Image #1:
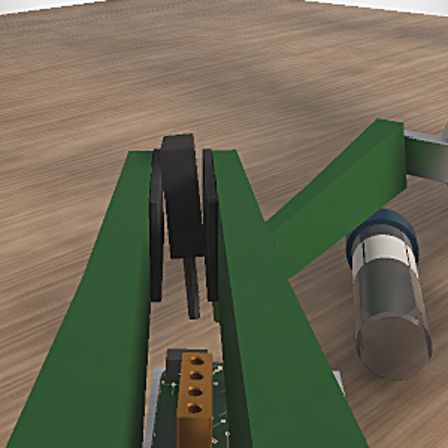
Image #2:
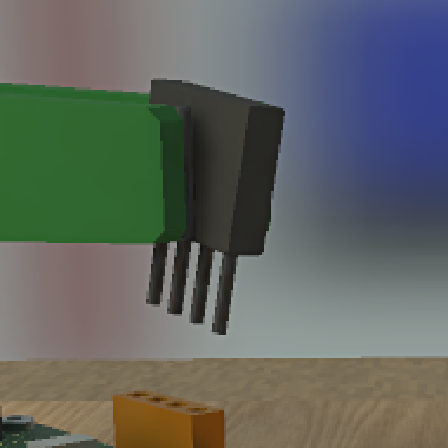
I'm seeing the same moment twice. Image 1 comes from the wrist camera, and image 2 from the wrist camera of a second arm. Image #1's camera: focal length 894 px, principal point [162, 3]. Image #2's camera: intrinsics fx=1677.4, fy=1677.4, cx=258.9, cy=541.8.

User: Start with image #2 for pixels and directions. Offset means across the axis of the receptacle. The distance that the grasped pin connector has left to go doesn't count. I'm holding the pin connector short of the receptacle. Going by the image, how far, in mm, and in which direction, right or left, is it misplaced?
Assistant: 3.1 mm, right

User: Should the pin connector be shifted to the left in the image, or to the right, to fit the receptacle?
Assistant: It should be shifted to the left.

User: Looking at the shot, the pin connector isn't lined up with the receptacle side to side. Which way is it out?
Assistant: Right

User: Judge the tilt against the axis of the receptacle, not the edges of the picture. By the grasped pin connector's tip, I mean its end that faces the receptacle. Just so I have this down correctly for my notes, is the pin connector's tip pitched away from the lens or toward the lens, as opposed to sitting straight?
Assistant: Away

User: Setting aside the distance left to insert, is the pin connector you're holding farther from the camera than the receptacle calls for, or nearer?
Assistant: Nearer

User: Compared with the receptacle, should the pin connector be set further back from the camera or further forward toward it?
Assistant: Further back

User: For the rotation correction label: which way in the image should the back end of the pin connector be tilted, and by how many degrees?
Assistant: Left, 10°

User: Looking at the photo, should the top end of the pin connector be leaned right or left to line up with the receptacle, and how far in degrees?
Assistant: Left, 10°

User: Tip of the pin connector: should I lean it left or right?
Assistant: Right.
